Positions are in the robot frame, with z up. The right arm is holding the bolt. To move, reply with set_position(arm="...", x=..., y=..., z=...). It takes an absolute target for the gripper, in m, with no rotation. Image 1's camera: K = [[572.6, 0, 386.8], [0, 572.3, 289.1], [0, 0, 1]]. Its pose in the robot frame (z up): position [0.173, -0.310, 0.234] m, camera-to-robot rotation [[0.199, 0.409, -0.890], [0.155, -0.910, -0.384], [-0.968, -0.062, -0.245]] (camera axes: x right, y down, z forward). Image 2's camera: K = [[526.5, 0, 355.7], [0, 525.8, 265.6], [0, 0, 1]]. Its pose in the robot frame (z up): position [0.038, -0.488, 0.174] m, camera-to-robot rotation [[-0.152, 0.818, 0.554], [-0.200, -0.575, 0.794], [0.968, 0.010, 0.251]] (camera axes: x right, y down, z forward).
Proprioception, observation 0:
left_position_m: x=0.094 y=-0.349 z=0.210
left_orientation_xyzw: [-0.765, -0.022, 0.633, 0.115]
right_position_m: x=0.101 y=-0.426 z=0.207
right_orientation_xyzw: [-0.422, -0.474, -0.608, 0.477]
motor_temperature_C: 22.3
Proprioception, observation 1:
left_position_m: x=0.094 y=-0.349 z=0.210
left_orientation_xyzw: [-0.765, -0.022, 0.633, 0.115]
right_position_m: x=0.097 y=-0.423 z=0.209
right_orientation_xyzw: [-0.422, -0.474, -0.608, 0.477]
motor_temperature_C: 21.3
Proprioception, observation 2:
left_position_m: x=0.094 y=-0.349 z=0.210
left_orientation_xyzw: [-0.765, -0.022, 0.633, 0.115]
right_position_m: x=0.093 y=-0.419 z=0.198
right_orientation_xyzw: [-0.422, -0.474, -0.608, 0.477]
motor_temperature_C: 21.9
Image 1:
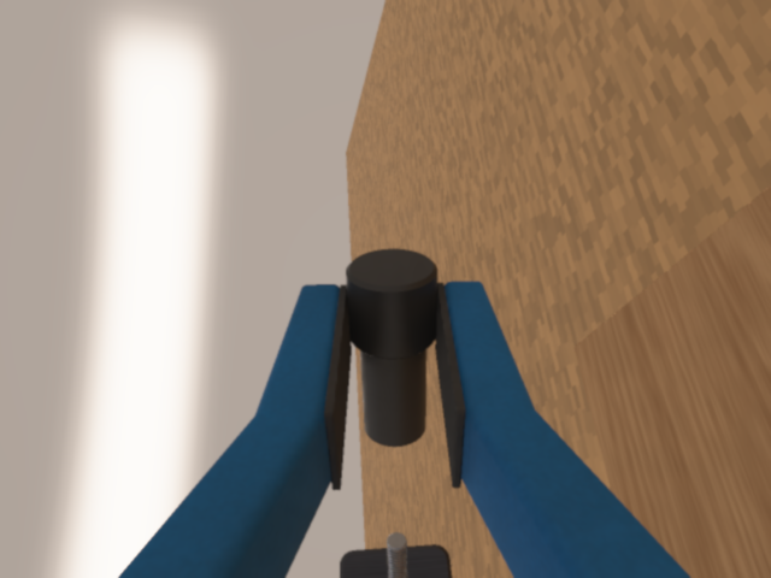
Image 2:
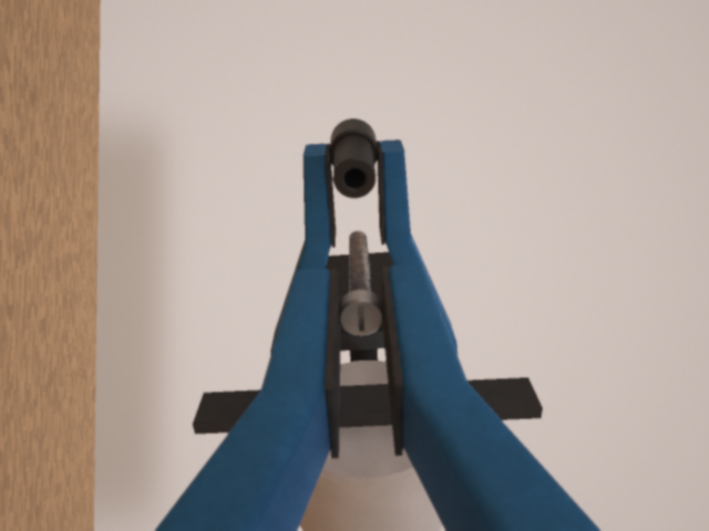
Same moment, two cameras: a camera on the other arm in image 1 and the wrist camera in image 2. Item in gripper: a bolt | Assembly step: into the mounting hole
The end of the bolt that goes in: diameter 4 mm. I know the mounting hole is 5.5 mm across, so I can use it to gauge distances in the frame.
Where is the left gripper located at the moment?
x=0.094 y=-0.349 z=0.210
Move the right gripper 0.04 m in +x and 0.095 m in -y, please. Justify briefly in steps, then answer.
Now at x=0.093 y=-0.419 z=0.198
Move by x=0.040 y=-0.095 z=0.000
x: 0.093 + 0.040 = 0.133
y: -0.419 - 0.095 = -0.514
z: 0.198 + 0.000 = 0.198
Final answer: set_position(arm="right", x=0.133, y=-0.514, z=0.198)
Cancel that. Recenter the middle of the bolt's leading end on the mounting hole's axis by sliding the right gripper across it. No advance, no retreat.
set_position(arm="right", x=0.090, y=-0.419, z=0.197)
